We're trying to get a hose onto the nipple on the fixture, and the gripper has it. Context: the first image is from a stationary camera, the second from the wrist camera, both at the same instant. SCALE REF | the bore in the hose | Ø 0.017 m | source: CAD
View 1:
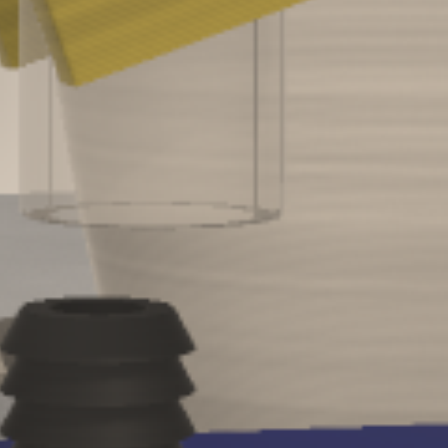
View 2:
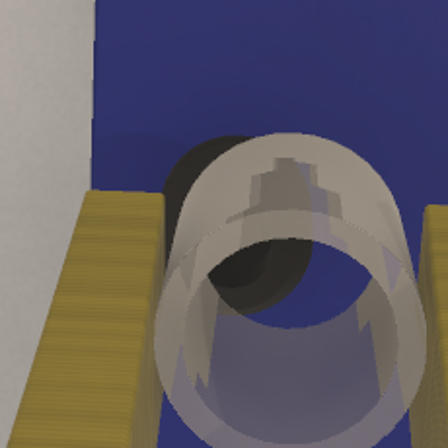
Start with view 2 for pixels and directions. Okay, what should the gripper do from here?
Shift the hose 6 mm left and 4 mm to the far side. Then slide it straight on.
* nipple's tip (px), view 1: x=97, y=307
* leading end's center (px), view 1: x=152, y=214
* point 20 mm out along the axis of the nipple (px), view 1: x=98, y=69
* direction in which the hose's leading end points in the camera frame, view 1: [0.00, 1.00, 0.05]
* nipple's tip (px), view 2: x=231, y=248
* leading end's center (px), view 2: x=289, y=243
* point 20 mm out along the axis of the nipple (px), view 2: x=223, y=318
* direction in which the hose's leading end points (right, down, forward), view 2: [0.04, -0.14, 0.99]
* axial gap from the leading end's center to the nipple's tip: 8 mm
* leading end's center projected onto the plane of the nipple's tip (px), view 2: x=289, y=217
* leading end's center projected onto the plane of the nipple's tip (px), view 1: x=152, y=316
